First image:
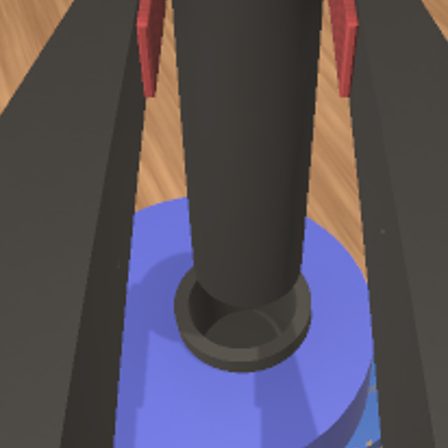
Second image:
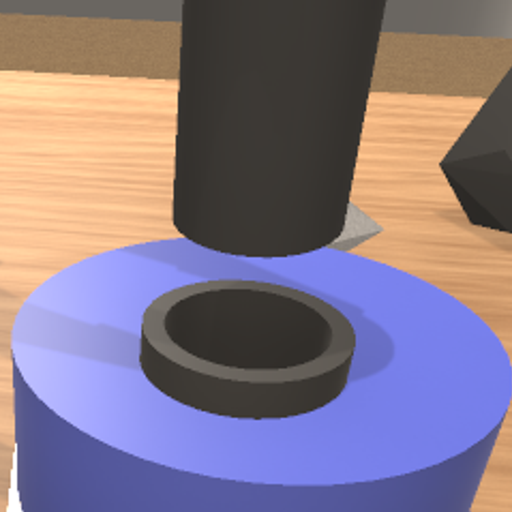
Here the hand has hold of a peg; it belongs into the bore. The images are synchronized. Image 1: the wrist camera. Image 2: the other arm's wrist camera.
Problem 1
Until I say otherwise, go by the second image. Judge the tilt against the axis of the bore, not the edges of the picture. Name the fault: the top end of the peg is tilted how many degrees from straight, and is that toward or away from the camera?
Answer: 3 degrees toward the camera
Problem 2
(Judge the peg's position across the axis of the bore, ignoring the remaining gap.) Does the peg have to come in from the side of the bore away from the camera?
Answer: No
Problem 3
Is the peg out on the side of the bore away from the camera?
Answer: No
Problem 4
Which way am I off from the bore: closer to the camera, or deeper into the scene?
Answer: Closer to the camera.
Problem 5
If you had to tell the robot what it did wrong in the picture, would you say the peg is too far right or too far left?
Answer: I'd say it's too far left.
